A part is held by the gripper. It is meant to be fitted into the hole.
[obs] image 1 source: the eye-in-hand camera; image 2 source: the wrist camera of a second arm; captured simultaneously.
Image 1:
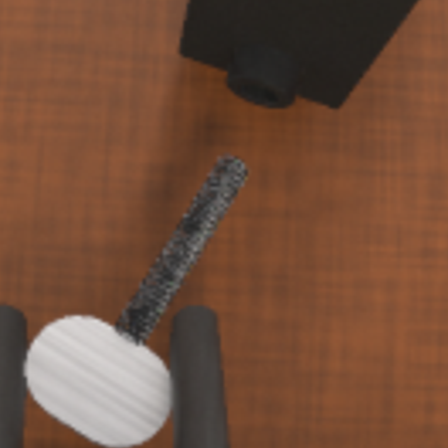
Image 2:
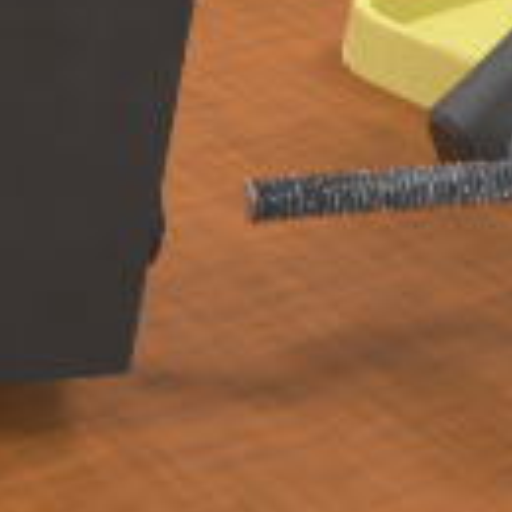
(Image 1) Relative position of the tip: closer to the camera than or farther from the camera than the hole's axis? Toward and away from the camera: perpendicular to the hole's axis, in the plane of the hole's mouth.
closer
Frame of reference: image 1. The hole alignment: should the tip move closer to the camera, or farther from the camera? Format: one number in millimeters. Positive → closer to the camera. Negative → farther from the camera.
-1.4
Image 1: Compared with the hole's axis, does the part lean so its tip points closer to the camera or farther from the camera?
farther
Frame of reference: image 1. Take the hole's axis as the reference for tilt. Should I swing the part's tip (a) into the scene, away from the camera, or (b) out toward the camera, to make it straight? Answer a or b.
b
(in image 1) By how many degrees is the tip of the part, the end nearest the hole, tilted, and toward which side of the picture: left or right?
12° to the right
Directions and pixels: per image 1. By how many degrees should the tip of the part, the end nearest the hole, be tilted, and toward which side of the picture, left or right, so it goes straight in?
12° to the left
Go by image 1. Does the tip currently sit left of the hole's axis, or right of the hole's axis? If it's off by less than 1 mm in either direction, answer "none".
none
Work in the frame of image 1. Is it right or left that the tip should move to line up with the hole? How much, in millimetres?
left, 0.1 mm
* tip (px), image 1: (235, 164)
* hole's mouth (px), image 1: (258, 94)
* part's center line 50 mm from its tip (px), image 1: (71, 424)
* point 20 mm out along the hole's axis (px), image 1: (222, 203)
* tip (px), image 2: (246, 201)
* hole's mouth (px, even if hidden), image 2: (145, 217)
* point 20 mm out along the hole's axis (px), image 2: (291, 209)
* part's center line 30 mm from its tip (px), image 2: (485, 183)
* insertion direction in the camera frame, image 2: [-0.97, 0.05, -0.24]
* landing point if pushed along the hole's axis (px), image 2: (147, 207)
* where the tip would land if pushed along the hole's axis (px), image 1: (260, 91)
